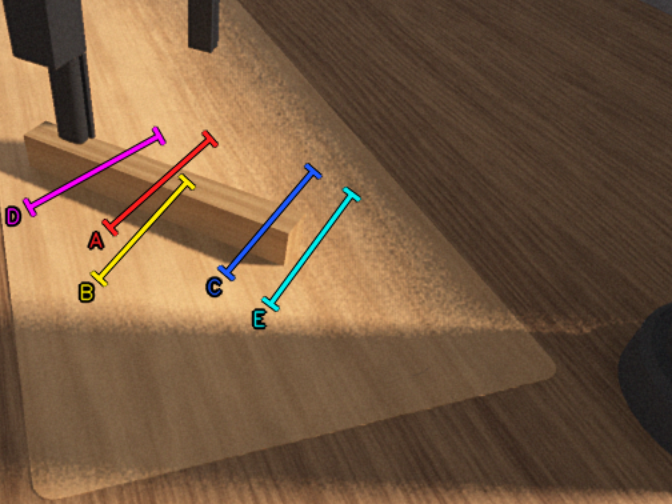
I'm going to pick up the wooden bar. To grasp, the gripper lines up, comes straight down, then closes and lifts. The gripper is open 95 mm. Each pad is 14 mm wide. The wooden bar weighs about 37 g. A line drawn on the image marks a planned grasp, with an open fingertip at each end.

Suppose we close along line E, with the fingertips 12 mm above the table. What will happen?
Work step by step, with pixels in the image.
Open fingertips: [270, 304] and [351, 194]
Way in: clear.
Between the pads: nothing. They close 3 mm to the side of it.
Answer: The fingers miss it, and close on air.
